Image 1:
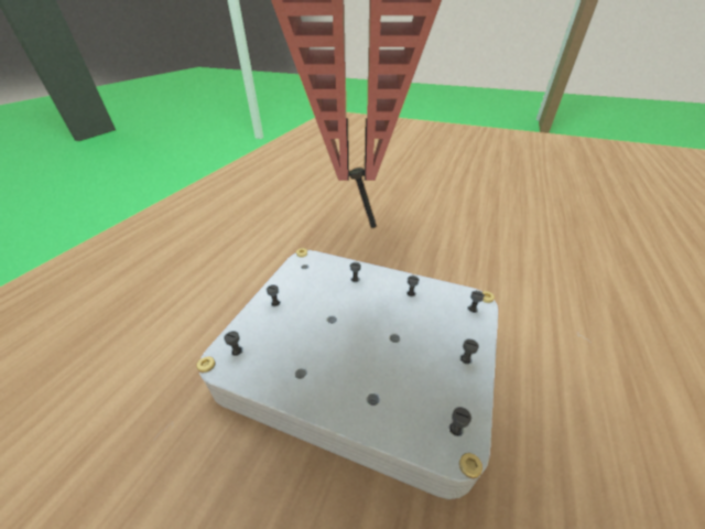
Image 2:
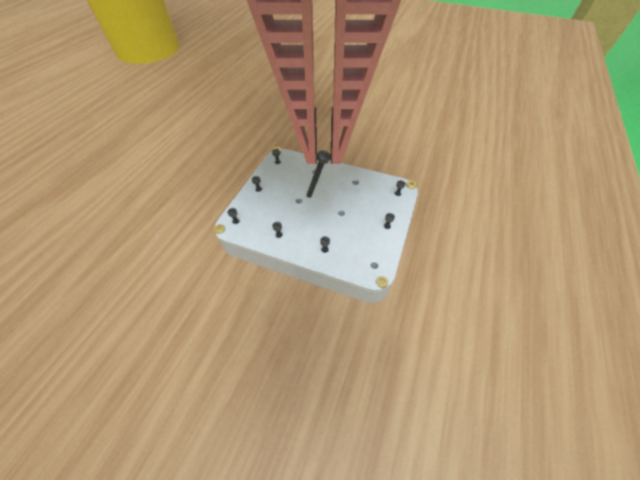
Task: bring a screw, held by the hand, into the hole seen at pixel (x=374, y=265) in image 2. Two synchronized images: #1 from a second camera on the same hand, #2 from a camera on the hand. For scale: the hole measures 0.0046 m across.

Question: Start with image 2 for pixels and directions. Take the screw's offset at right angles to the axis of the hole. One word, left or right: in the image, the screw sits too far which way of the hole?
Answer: left
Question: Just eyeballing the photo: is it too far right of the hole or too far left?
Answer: It's too far left.
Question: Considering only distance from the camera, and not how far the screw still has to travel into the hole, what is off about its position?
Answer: It is too far from the camera
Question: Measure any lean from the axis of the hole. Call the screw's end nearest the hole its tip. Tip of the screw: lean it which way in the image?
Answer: Right
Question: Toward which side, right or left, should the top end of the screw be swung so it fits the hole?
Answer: left
